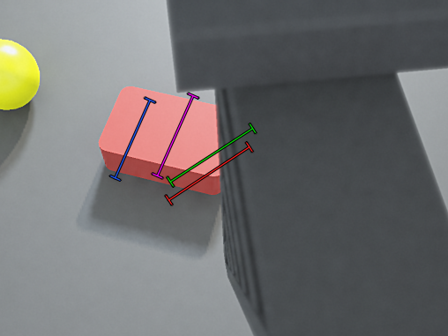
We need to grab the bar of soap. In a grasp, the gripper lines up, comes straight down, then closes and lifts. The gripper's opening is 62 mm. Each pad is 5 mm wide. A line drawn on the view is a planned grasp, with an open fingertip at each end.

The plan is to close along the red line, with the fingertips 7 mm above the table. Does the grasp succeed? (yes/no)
no
